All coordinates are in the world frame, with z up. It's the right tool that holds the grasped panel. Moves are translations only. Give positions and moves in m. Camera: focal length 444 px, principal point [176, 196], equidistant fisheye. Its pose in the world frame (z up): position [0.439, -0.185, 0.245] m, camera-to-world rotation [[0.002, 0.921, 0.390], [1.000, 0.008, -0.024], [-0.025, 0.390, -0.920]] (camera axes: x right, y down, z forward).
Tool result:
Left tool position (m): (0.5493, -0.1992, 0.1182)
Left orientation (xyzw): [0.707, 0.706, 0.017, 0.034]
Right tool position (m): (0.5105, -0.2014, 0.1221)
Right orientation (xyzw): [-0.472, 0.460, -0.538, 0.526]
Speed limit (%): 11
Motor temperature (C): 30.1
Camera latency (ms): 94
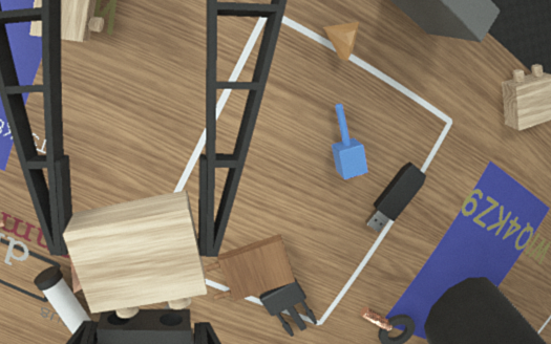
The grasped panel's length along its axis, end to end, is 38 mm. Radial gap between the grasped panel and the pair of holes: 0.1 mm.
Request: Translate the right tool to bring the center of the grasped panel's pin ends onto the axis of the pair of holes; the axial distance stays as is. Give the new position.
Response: (0.5105, -0.2049, 0.1222)

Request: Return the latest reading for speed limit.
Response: 11%
